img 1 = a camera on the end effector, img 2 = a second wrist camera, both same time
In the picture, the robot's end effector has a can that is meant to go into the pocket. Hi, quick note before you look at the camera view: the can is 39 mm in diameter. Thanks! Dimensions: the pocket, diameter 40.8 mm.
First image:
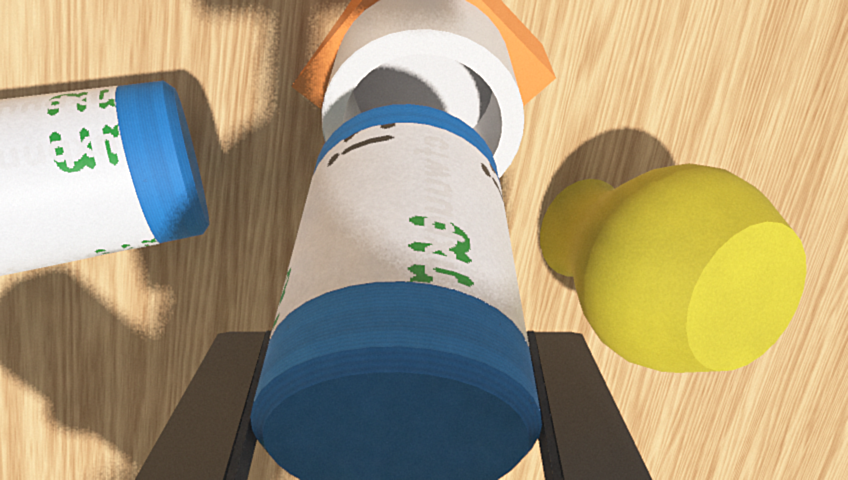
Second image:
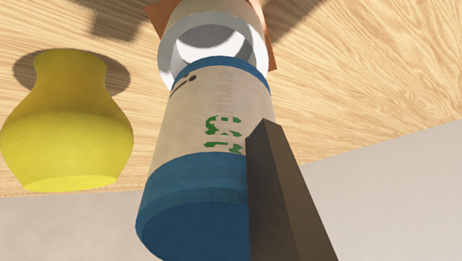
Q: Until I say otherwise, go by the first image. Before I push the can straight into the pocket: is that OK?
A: No. Shift the can 3.5 mm right and 3.2 mm farther from the camera. Then guide it straight in.
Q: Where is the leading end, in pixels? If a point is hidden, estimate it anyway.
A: (407, 181)
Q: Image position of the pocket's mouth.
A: (422, 131)
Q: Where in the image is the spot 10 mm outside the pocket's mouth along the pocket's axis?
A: (422, 152)
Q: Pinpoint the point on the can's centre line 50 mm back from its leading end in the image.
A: (399, 382)
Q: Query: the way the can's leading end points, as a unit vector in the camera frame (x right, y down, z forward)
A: [0.00, -0.67, 0.74]
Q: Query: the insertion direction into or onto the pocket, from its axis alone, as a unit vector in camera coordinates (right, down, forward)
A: [0.00, -0.67, 0.74]
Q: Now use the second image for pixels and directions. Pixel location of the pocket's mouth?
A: (213, 67)
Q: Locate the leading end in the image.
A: (221, 97)
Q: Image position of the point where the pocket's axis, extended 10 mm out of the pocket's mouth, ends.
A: (211, 78)
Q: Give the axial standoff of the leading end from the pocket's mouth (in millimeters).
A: 26.5 mm
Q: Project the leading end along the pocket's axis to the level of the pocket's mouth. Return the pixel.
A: (222, 64)
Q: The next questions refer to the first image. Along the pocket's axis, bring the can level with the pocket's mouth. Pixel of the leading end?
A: (409, 119)
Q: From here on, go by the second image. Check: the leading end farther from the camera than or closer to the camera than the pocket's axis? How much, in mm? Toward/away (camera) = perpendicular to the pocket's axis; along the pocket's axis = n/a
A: closer, 1.8 mm
